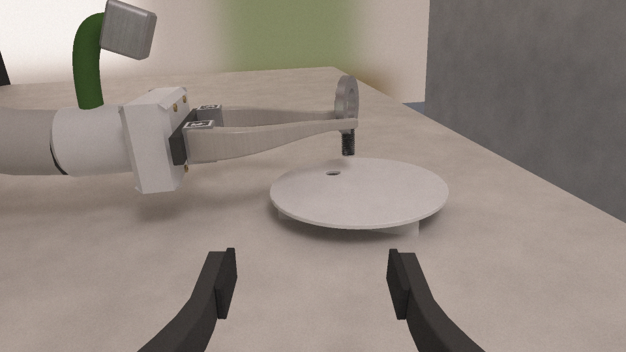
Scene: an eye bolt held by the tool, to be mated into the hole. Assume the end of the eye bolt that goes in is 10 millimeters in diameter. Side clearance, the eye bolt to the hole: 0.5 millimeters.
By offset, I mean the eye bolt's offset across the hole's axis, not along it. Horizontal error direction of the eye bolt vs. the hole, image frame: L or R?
R
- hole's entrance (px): (332, 172)
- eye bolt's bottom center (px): (348, 154)
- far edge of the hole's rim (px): (332, 169)
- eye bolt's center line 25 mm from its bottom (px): (347, 120)
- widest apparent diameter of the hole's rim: 15 px
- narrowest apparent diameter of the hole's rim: 5 px
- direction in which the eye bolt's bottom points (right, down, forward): [0.05, 0.94, 0.34]
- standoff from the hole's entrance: 12.5 mm
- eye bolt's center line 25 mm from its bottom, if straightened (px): (347, 120)
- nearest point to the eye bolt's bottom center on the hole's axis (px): (332, 156)
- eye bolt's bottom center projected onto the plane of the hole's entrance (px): (348, 170)
